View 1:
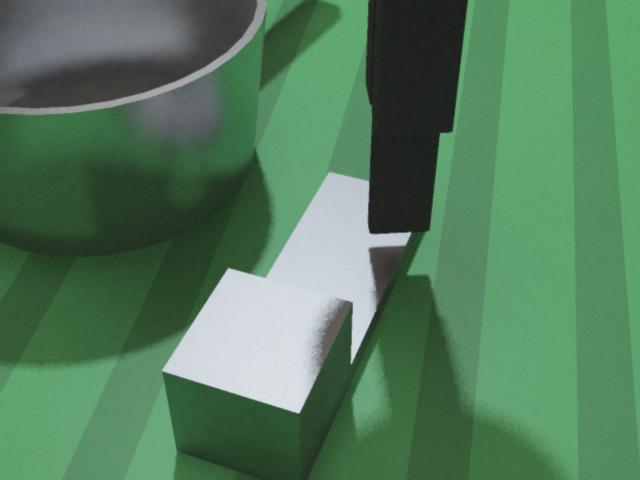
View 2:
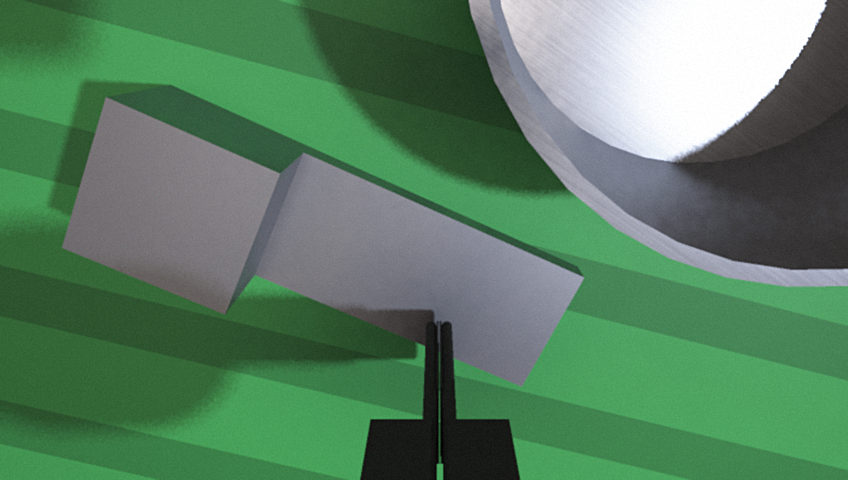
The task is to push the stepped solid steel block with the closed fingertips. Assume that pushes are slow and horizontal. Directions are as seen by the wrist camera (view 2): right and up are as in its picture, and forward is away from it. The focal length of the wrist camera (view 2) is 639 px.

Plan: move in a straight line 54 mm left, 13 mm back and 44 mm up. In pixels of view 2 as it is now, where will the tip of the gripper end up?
(244, 203)

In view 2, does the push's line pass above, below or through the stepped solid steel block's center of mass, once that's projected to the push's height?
Through it

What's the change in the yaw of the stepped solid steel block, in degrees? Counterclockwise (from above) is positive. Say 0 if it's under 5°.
0

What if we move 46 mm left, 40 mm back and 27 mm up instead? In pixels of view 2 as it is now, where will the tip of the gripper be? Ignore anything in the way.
(242, 269)

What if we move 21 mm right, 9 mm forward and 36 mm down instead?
(505, 466)

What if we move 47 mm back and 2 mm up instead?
(444, 383)

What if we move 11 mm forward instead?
(438, 348)

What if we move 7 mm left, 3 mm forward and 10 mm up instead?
(414, 320)

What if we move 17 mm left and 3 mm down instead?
(382, 364)

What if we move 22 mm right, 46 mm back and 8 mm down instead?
(543, 425)
